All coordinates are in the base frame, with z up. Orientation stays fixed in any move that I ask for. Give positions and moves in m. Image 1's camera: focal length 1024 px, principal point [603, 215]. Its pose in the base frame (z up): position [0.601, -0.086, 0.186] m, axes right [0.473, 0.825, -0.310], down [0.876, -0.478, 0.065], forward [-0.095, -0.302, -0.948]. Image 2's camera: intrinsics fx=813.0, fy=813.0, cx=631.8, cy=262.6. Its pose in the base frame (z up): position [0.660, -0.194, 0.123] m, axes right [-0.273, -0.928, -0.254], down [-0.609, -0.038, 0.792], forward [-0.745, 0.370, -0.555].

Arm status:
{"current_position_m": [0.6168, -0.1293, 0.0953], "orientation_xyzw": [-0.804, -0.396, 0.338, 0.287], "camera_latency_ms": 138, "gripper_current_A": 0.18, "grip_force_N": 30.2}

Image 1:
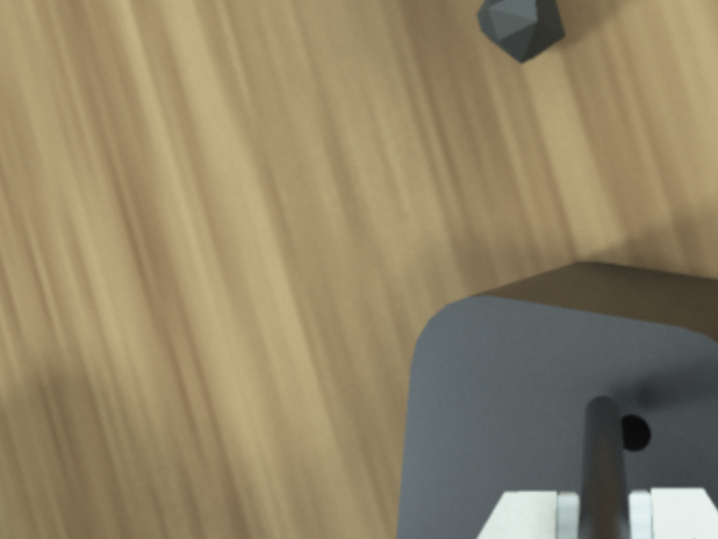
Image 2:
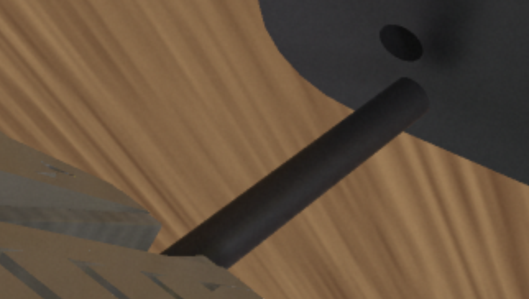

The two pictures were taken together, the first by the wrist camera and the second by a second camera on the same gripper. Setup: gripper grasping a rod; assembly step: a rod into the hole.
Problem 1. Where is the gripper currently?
[0.6168, -0.1293, 0.0953]

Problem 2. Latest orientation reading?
[-0.804, -0.396, 0.338, 0.287]

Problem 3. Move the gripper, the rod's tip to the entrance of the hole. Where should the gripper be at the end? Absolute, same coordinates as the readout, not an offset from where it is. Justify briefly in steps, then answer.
Now at [0.6168, -0.1293, 0.0953]
Move by [0.0043, 0.0010, -0.0034]
x: 0.6168 + 0.0043 = 0.6211
y: -0.1293 + 0.0010 = -0.1283
z: 0.0953 - 0.0034 = 0.0919
=> [0.6211, -0.1283, 0.0919]
